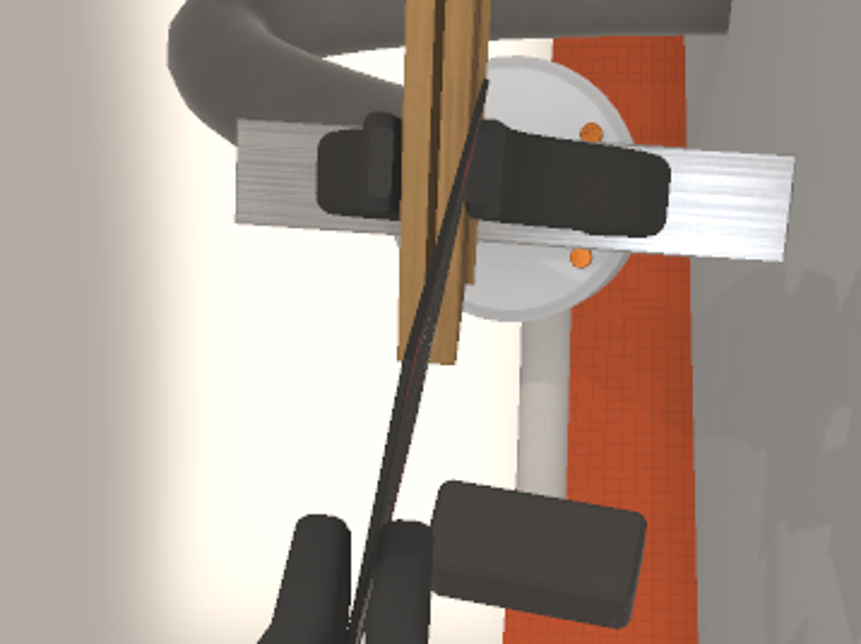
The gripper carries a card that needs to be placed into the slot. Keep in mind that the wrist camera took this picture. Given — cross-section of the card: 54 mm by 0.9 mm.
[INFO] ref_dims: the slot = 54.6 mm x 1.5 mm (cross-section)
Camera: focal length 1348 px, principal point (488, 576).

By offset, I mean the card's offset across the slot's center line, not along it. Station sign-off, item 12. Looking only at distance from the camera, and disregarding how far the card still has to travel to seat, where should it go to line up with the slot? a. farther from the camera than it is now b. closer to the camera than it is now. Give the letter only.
b
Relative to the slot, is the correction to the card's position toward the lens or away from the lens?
Toward the lens
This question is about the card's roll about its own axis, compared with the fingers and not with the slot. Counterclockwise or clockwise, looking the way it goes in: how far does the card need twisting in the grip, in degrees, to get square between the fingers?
counterclockwise, 9 degrees
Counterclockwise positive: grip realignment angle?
+9°
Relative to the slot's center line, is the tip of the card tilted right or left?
Right
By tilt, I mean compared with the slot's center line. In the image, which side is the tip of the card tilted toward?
Right
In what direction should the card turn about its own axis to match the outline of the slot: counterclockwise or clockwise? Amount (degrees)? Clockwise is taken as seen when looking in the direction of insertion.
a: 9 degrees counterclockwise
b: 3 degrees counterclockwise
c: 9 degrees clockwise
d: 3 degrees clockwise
a
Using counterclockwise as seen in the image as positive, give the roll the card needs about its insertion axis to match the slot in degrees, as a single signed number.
9
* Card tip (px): (447, 262)
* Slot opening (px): (433, 173)
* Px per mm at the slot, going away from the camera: 6.7
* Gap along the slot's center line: 8.0 mm
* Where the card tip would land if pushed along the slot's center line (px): (450, 241)
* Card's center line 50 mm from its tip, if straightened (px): (421, 428)
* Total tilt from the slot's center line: 2 degrees
